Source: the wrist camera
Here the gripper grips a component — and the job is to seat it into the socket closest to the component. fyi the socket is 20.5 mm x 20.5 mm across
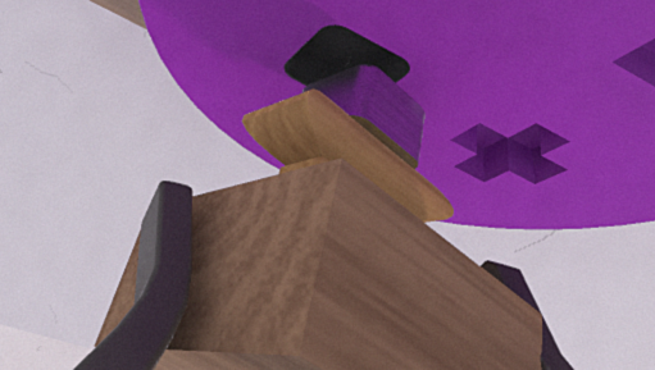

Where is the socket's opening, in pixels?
(344, 68)
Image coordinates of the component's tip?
(362, 99)
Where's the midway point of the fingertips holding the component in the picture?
(335, 238)
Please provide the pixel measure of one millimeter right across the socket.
4.9
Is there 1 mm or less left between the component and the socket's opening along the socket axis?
No
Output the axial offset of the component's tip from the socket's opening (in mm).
5.5 mm
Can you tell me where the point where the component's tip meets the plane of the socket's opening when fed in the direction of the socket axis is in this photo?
(365, 79)
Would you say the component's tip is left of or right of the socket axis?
Right
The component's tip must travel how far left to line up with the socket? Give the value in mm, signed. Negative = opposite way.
4.5
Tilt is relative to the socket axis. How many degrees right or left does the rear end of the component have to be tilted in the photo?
4° right.
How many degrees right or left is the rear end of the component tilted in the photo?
4° left.
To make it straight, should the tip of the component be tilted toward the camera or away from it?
The tip should be tilted 2° away from the camera.
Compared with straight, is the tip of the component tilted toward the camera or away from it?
The tip is tilted 2° toward the camera.
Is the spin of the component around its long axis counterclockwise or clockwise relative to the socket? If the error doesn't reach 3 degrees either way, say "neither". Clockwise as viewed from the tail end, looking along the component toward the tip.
Clockwise
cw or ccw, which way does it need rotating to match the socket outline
ccw
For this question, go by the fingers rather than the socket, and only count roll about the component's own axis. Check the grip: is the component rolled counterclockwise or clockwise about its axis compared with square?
Clockwise
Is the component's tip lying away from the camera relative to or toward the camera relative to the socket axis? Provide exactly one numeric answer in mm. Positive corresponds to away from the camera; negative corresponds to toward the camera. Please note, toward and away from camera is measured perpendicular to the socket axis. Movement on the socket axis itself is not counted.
2.5
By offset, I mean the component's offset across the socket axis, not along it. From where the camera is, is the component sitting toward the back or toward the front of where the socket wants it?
back
